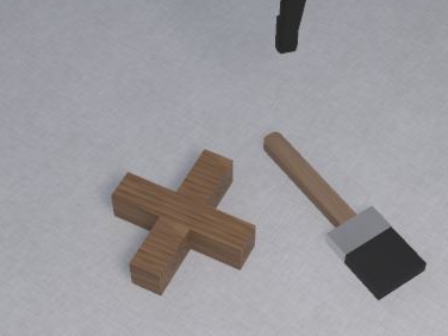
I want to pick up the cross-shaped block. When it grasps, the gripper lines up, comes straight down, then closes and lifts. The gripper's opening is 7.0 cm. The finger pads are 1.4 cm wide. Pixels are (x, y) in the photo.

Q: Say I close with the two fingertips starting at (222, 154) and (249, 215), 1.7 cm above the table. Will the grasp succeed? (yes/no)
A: no
